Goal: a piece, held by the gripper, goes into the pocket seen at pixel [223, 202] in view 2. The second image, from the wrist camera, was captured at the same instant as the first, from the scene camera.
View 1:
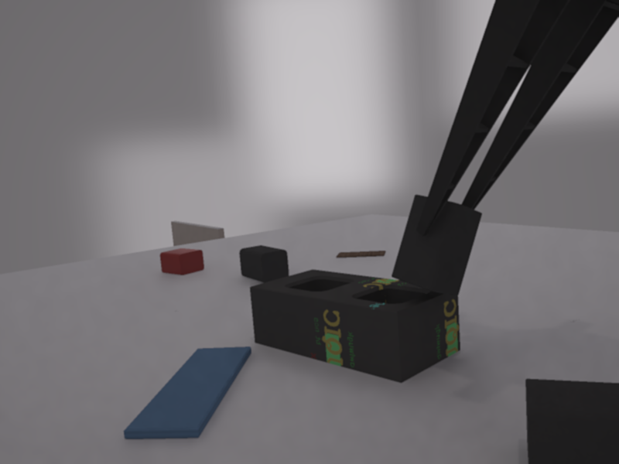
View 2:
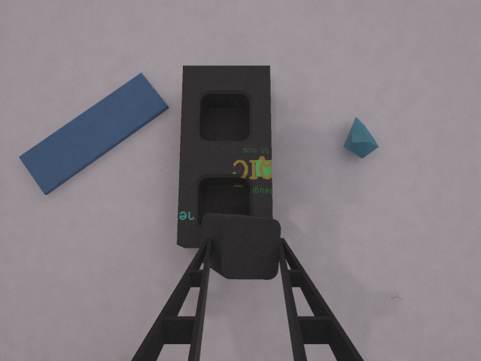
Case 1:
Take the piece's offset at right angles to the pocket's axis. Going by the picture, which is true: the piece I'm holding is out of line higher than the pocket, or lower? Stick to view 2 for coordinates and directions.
lower
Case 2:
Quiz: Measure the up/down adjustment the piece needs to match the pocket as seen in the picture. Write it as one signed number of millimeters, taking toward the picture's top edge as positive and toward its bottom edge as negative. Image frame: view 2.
+18.3 mm
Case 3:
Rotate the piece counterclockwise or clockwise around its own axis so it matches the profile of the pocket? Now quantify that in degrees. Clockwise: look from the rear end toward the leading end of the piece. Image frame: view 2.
3° counterclockwise
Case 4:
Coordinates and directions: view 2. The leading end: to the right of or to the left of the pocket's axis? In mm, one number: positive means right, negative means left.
0.7
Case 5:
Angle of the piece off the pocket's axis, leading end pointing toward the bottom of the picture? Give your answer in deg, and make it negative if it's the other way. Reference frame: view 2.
-10
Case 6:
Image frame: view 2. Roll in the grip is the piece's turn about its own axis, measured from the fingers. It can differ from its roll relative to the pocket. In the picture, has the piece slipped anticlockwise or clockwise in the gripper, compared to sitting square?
clockwise
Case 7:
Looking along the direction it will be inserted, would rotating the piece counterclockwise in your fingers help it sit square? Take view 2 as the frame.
Yes
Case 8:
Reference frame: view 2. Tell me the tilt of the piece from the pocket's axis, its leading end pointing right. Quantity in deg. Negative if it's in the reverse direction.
-19
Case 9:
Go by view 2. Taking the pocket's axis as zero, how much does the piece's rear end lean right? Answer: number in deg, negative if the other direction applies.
19
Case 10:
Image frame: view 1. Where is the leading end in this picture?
(424, 286)
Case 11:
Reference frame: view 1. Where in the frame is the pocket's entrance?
(390, 293)
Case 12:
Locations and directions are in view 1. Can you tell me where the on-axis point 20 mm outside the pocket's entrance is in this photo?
(388, 250)
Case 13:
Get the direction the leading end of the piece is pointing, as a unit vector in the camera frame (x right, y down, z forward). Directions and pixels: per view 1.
[-0.27, 0.96, 0.03]
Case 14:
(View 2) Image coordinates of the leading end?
(224, 239)
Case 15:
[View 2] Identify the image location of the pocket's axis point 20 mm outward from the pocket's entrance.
(222, 195)
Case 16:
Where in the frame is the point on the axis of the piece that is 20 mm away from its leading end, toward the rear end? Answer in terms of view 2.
(237, 243)
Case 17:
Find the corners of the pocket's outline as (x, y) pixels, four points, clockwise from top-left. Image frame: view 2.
(198, 176), (250, 176), (250, 229), (196, 229)
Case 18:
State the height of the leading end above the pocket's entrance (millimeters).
5.2
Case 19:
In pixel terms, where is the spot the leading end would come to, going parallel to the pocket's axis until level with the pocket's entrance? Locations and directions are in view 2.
(224, 239)
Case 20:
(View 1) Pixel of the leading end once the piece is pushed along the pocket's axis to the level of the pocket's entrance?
(425, 298)
